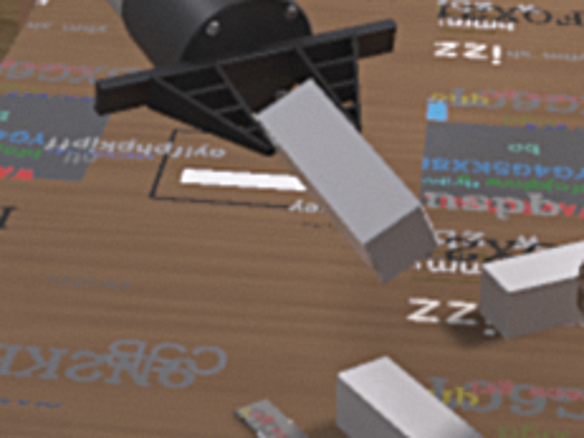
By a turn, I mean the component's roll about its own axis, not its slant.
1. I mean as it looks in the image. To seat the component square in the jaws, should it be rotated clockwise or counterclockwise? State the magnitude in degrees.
28° clockwise
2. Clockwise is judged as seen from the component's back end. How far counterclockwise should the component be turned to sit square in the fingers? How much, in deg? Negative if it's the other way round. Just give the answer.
28
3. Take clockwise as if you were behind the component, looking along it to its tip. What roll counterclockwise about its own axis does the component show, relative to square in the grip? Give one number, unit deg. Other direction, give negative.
-28
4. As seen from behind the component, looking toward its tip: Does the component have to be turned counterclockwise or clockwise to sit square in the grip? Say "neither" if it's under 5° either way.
Counterclockwise
